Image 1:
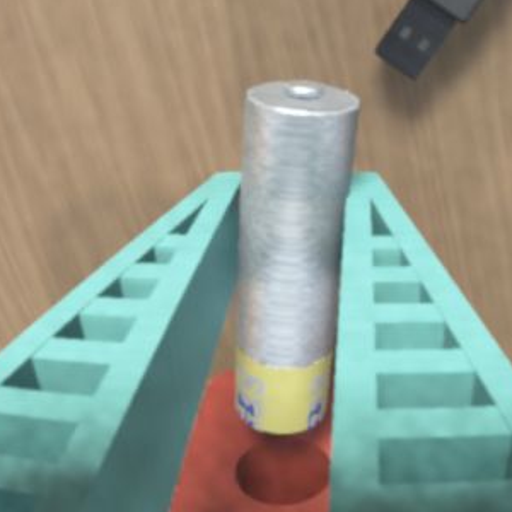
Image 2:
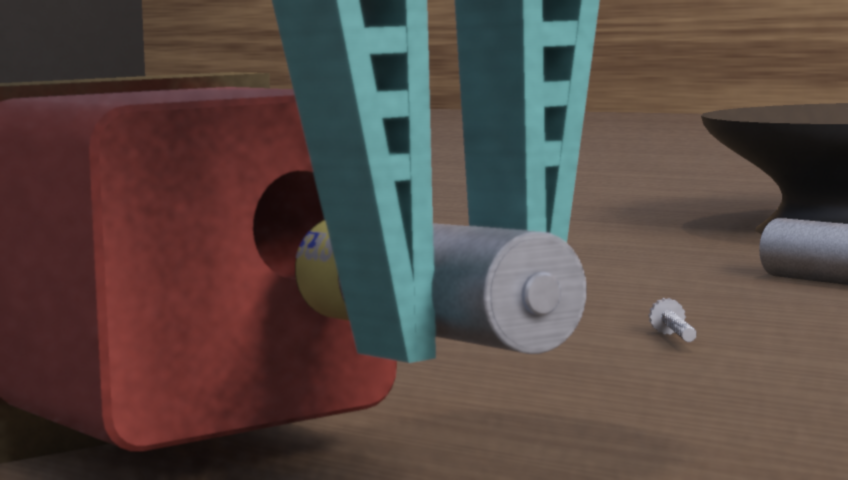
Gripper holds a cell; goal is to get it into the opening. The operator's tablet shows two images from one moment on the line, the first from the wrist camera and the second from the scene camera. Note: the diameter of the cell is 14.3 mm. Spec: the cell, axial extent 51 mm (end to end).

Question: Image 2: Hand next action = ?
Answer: Tilt the cell's tail end 7° to the far side, pivoting on its tip. Move the cell 5.1 mm toward the top of the picture and 1.6 mm to the near side. Then guide it straight in.
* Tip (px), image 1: (280, 405)
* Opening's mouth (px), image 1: (283, 470)
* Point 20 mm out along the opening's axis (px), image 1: (274, 371)
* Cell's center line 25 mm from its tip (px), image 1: (289, 270)
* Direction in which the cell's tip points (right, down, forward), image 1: [-0.11, 0.92, 0.38]
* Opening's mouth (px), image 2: (299, 224)
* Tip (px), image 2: (339, 267)
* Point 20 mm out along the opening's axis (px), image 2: (379, 236)
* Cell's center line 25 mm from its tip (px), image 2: (429, 279)
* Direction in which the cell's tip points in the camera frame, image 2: [-0.50, -0.05, 0.86]
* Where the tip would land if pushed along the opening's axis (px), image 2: (303, 260)
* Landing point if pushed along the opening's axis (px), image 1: (284, 448)
